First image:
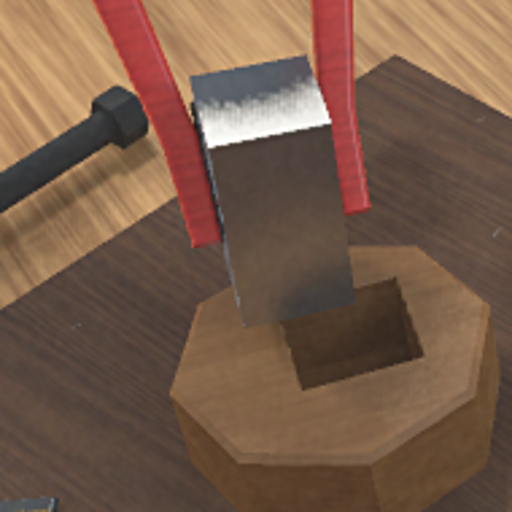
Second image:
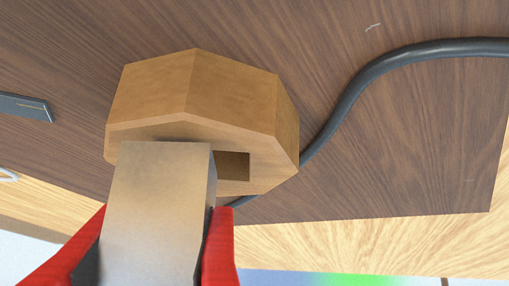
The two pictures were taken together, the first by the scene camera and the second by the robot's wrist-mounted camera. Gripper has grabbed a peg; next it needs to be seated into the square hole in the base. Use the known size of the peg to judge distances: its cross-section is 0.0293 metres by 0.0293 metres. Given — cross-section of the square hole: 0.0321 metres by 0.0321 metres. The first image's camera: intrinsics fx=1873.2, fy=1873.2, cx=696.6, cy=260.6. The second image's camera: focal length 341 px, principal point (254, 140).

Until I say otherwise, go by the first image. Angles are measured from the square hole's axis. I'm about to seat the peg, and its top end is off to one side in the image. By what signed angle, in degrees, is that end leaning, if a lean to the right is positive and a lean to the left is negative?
3.1°
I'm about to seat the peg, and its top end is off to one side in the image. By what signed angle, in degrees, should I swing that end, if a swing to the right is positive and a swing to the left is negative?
-3.1°
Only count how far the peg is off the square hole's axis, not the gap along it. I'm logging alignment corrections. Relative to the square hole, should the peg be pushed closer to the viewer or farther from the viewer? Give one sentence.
It should be pushed closer to the viewer.
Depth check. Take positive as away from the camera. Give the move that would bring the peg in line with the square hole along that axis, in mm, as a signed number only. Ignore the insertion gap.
-18.1
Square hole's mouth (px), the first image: (349, 331)
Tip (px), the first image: (289, 279)
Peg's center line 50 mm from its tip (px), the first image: (264, 132)
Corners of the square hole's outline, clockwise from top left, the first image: (277, 307), (394, 276), (423, 355), (301, 389)
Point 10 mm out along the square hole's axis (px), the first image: (343, 304)
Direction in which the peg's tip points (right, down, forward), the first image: [-0.02, 0.74, 0.67]
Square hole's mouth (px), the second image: (211, 166)
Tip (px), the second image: (174, 159)
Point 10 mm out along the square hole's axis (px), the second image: (208, 189)
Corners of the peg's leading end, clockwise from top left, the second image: (121, 140), (210, 142), (217, 175), (145, 173)
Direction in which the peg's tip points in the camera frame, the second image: [0.02, -0.89, 0.45]
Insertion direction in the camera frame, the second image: [0.07, -0.89, 0.46]
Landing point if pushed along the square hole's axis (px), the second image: (177, 144)
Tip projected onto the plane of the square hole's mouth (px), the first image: (293, 296)
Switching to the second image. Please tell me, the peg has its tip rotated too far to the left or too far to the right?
Too far to the left.
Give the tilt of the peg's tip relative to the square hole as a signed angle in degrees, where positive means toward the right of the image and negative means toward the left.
-3.1°
